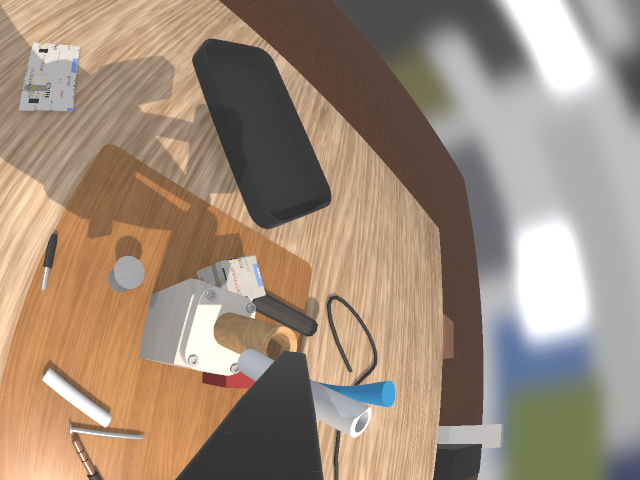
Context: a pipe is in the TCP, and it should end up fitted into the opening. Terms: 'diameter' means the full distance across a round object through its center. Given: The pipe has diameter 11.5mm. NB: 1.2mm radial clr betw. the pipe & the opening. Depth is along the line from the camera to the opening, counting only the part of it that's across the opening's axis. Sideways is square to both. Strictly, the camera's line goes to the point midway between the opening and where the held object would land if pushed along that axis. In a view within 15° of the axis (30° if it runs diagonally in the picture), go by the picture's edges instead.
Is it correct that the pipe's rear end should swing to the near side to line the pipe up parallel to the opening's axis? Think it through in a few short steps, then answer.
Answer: Leading end at (248, 361)
50 mm back along its center line: (342, 412)
If it were straight, that would be at (335, 396)
The difference has a component of 14.1 px to the far side
At about 1.9 px/mm, that's 14.1 / 1.9 = 7.4 mm
Its rear end leans asin(7.4 / 50) = 9° that way, so its leading end points to the near side
Answer: Yes
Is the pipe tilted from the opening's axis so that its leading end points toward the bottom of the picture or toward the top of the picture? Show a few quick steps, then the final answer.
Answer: Leading end at (248, 361)
50 mm back along its center line: (342, 412)
If it were straight, that would be at (335, 396)
The difference has a component of 14.6 px toward the bottom of the picture
At about 3.02 px/mm, that's 14.6 / 3.02 = 4.8 mm
Its rear end leans asin(4.8 / 50) = 6° that way, so its leading end points toward the top of the picture
Answer: Up
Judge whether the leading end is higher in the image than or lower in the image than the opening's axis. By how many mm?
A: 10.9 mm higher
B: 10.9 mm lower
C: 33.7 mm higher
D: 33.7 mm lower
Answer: B
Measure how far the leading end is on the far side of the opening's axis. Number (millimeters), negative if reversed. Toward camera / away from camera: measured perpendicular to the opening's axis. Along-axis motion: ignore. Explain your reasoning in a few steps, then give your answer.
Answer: Leading end at (248, 361), opening at (280, 348)
Gap along the axis ≈ 3.0 mm
Pushed straight in, it lands at (244, 359)
Its miss has a component of 29.7 px to the near side
Scale that way ≈ 1.77 px/mm
Offset = 29.7 / 1.77 = 16.8 mm
Answer: -16.8
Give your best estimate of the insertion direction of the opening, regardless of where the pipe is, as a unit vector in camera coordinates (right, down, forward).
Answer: [-0.70, 0.06, 0.71]
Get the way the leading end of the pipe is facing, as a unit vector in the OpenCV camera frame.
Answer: [-0.75, -0.10, 0.65]
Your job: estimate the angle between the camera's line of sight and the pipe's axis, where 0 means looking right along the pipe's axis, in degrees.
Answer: 45 degrees
